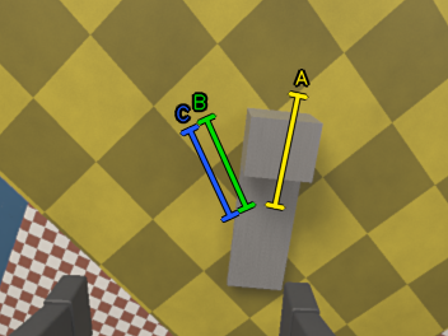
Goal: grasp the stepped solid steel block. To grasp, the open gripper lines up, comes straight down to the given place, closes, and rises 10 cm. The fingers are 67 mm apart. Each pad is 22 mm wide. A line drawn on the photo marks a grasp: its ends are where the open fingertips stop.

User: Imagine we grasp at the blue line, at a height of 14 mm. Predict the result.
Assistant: The fingers miss it, and close on air.
